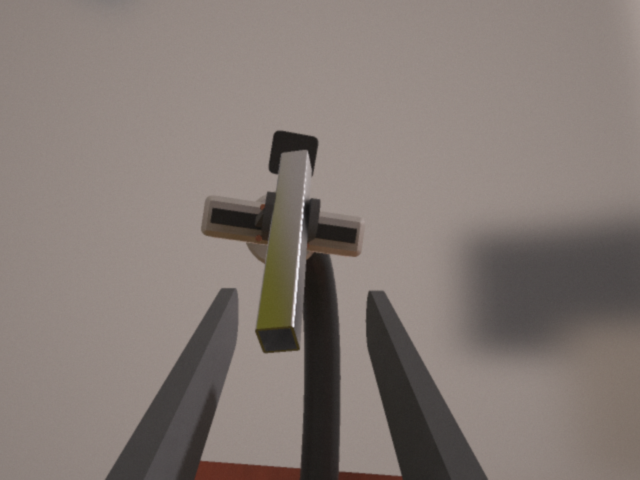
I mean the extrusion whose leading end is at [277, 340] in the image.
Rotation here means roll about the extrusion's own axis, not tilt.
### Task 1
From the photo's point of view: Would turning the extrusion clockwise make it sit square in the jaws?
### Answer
Yes

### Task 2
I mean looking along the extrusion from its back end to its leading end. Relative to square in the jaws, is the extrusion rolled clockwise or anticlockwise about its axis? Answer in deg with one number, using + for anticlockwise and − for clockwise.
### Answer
-19.0

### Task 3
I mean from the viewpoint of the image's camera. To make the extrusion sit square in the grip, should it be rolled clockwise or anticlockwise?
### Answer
Clockwise
